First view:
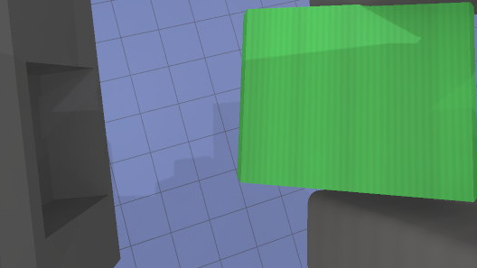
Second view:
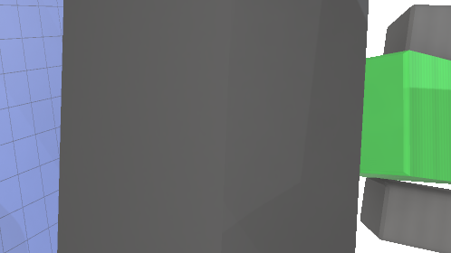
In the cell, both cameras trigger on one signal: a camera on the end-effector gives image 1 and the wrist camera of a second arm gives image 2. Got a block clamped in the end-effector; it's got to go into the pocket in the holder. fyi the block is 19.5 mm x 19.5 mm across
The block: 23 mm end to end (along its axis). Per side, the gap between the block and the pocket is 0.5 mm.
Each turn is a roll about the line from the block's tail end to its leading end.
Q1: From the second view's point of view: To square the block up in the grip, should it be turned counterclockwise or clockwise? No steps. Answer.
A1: Clockwise

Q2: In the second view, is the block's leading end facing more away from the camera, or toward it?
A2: Toward
